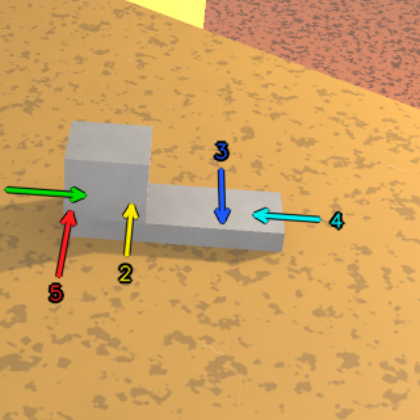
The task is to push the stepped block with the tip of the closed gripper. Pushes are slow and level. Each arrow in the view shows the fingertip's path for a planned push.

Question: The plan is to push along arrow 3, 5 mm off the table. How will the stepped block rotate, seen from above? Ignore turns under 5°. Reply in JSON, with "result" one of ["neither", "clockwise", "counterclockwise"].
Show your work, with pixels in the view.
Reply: The push goes from (221, 170) to (222, 220).
In the view, it goes mostly down.
The center of mass is at (140, 191). Projected to the push's height, it's at (138, 212).
The push's line passes right of the center of mass.
Pushing down, right of the center of mass, turns it clockwise.
Answer: {"result": "clockwise"}
